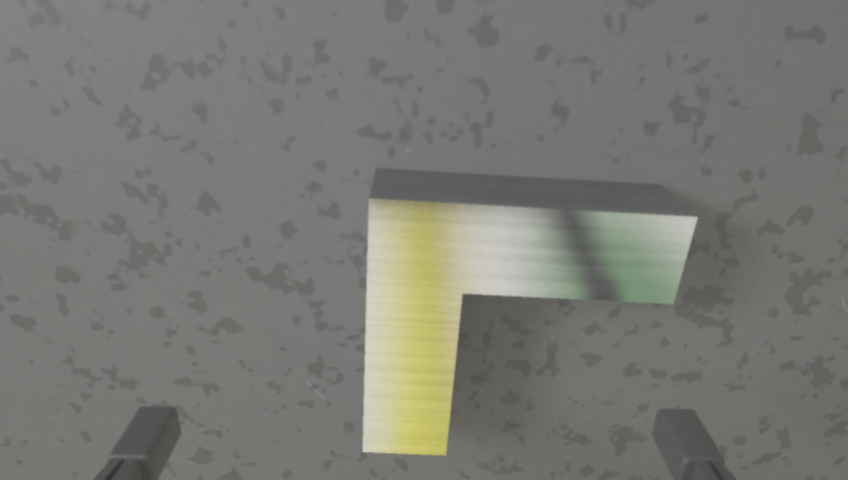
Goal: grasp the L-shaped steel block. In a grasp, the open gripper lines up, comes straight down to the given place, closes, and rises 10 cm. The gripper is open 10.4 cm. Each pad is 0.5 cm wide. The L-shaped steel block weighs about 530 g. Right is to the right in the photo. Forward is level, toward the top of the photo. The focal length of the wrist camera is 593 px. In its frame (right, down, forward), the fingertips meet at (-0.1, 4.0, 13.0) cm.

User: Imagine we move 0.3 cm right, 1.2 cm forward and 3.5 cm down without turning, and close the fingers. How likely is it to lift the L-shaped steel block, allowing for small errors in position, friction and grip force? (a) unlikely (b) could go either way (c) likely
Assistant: b
